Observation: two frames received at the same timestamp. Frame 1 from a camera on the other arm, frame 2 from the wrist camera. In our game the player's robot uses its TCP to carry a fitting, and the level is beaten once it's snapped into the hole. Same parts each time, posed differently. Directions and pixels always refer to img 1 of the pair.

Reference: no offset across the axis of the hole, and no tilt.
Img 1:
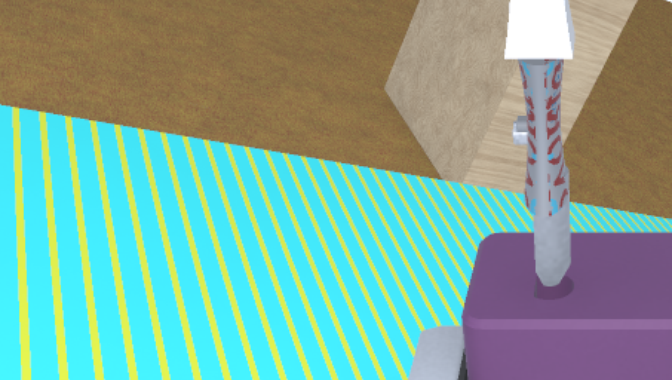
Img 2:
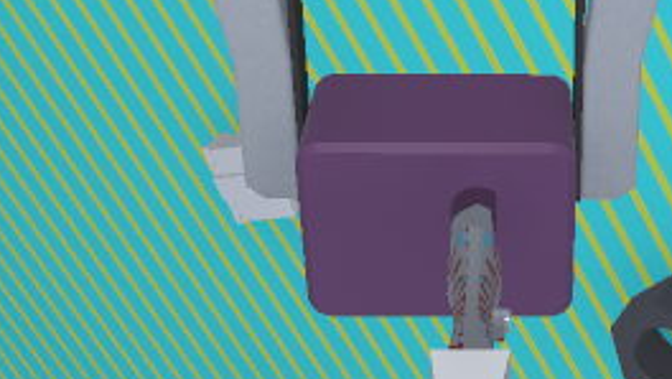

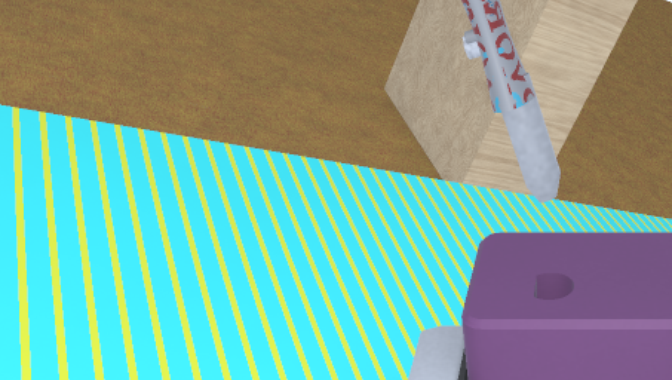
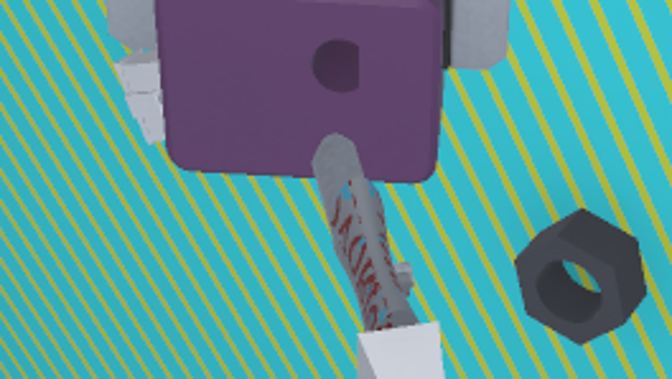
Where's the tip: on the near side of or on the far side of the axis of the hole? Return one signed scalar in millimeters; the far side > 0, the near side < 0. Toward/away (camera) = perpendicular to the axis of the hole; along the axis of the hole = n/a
4.2
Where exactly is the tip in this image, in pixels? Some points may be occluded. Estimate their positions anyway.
(546, 198)
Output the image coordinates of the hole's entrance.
(550, 286)
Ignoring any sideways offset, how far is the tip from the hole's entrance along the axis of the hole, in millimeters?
11.5 mm
